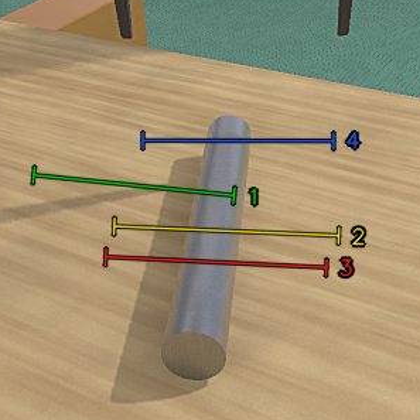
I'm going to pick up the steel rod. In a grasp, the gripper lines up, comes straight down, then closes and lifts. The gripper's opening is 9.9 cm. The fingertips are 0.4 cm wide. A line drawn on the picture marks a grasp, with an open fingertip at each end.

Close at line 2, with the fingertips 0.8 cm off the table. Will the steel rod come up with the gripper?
Yes.
